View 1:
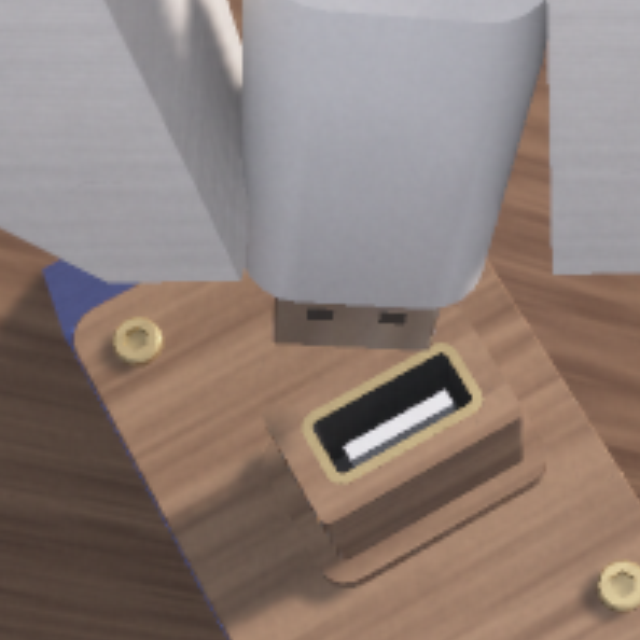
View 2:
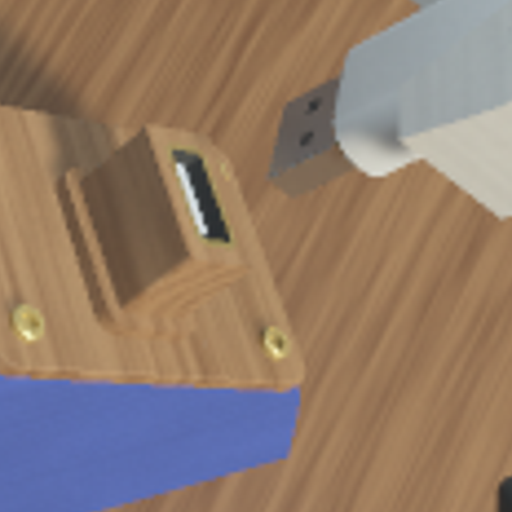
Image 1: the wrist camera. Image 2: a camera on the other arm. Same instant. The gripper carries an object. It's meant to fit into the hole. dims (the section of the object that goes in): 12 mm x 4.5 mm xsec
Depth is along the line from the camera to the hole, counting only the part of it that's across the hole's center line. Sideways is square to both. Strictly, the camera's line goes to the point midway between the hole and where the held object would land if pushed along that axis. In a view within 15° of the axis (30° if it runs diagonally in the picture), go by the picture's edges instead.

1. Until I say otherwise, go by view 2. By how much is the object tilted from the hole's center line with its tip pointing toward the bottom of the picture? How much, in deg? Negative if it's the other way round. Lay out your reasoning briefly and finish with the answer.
Tip at (287, 151)
10 mm back along its center line: (351, 119)
If it were straight, that would be at (347, 104)
The difference has a component of 13.4 px toward the bottom of the picture
At about 8.81 px/mm, that's 13.4 / 8.81 = 1.5 mm
Its back end leans asin(1.5 / 10) = 9° that way, so its tip points toward the top of the picture
Answer: -9
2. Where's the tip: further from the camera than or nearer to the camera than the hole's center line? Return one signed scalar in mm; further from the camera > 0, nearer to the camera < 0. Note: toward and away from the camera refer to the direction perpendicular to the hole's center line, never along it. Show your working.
View 2: tip at (287, 151), hole at (200, 195)
View 1: tip at (352, 322), hole at (392, 412)
Let g be the gap along the axis, d the offset away from view 2's camera, and s the offset downward in view 2
s ≈ 2.2 mm
In view 2 it looks 11.2 mm out along the axis: 0.83 g + 0.56 d = 11.2
In view 1 it looks -1.1 mm across the axis (right is positive): -0.71 d + 0.7 s = -1.1
Solving: g = 11.0 mm, d = 3.7 mm
Answer: +3.7
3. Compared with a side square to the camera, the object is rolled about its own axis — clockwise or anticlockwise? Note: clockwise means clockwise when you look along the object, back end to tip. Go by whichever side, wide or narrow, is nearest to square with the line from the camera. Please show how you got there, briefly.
Across its tip, its midline runs from (274, 140) to (300, 162)
Square to the camera, that would run from (278, 134) to (296, 168)
So it's rolled about 36° anticlockwise
Answer: anticlockwise
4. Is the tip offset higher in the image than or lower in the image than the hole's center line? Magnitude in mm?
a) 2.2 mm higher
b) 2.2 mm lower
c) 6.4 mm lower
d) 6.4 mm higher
b
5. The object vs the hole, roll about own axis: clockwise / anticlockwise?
clockwise
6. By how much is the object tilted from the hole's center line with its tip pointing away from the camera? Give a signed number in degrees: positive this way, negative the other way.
+6
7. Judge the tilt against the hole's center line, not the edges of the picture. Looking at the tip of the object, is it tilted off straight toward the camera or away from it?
Away
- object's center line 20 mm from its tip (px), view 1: (371, 191)
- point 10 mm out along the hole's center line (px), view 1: (381, 372)
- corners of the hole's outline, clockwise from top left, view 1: (309, 424), (444, 350), (474, 401), (339, 476)
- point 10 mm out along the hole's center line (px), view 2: (257, 151)
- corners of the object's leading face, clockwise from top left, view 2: (283, 103), (308, 124), (292, 200), (265, 179)
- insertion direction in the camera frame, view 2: [-0.61, 0.49, 0.62]
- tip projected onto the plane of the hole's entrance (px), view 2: (226, 199)
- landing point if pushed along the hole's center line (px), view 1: (366, 369)
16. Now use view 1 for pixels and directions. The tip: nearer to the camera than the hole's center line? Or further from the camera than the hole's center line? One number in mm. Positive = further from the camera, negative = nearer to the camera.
+4.3
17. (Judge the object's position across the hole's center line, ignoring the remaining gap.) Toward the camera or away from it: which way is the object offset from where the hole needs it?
Away
